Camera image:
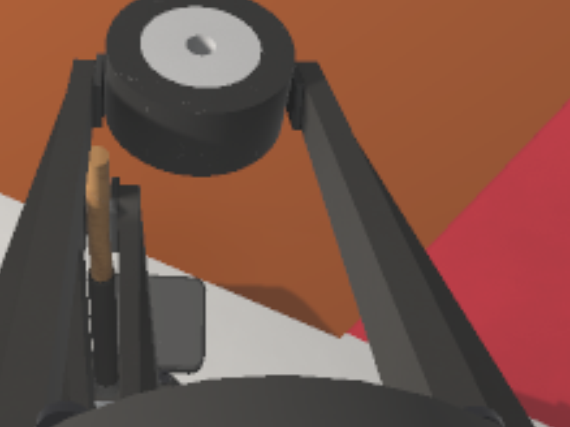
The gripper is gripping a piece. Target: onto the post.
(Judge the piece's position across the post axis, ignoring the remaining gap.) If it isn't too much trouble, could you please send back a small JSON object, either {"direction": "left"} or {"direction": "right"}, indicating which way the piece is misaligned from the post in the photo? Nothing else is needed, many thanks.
{"direction": "right"}
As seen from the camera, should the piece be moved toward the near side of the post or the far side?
near
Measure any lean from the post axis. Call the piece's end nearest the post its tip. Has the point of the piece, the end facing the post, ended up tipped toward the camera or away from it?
Toward the camera
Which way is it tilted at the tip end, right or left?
left
